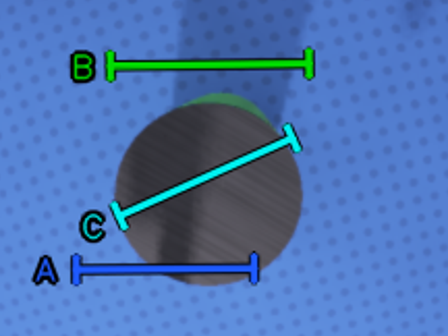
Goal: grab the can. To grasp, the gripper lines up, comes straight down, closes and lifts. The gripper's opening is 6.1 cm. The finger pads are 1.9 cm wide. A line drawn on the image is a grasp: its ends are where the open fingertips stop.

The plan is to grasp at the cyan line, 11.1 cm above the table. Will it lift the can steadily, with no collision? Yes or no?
Yes
